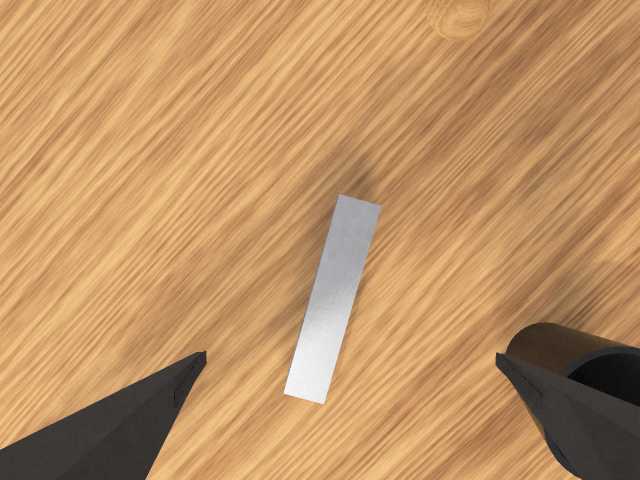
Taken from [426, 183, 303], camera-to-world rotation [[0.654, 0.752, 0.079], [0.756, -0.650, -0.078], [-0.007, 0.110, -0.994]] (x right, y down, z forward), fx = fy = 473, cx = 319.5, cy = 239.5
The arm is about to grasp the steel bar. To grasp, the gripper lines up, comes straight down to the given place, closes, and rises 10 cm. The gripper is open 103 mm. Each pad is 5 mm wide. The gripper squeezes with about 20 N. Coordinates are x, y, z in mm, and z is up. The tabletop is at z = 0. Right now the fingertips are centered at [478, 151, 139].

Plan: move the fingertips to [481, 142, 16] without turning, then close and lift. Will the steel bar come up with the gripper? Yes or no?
Yes

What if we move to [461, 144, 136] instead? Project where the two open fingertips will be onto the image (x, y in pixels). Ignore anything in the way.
[162, 331] and [446, 333]
